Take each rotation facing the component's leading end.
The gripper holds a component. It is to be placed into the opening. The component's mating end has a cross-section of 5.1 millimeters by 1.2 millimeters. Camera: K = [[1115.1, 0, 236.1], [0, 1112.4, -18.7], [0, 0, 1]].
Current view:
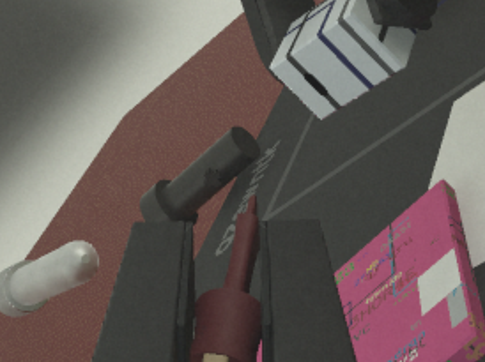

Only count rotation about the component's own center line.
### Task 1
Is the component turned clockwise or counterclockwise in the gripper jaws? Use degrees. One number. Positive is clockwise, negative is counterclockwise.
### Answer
2.3
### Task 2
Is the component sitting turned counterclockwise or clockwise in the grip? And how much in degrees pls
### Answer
clockwise, 2.3°
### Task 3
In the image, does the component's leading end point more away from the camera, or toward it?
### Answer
away
